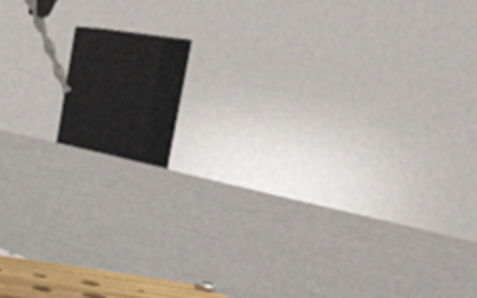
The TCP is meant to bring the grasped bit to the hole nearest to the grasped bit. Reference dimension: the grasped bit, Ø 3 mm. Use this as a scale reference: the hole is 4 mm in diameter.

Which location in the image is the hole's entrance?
(39, 275)

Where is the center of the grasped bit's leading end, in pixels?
(66, 91)

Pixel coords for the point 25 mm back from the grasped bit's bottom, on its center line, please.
(34, 9)

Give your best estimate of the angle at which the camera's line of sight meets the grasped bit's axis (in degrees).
76.2°

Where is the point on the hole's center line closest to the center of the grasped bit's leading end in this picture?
(70, 91)

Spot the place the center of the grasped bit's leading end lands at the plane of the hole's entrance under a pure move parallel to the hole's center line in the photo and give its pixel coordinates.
(36, 275)

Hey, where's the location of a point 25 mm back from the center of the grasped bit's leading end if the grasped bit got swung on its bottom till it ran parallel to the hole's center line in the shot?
(81, 1)

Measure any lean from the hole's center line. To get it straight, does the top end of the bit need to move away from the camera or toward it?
Away

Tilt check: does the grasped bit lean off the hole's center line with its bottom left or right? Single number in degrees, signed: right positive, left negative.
29.1

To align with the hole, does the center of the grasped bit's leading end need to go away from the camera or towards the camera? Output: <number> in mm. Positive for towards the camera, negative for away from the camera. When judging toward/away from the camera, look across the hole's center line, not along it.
0.0

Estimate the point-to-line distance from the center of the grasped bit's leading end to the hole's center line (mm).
1.0 mm
